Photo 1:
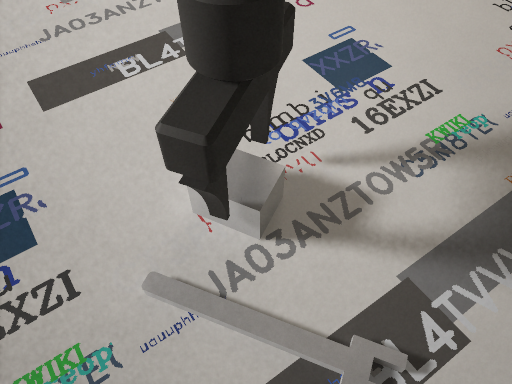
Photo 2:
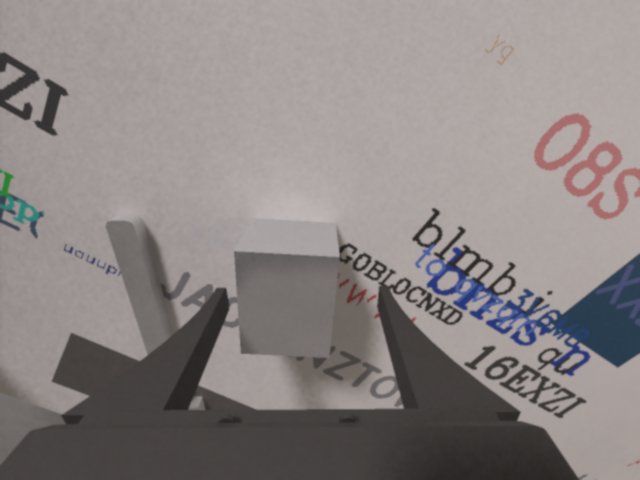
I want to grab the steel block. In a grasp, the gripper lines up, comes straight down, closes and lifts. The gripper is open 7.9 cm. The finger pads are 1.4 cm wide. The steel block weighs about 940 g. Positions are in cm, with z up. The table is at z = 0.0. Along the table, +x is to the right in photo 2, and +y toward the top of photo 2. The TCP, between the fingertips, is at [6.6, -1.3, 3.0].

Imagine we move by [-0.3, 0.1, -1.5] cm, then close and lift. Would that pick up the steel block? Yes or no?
Yes

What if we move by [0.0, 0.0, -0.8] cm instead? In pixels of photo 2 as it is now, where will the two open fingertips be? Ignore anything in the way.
[232, 288] and [375, 287]

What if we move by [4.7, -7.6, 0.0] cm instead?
[317, 395] and [441, 394]

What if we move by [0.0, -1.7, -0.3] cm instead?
[233, 319] and [374, 318]

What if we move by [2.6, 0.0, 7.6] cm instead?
[246, 449] and [510, 447]

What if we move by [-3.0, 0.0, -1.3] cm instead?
[182, 283] and [321, 281]
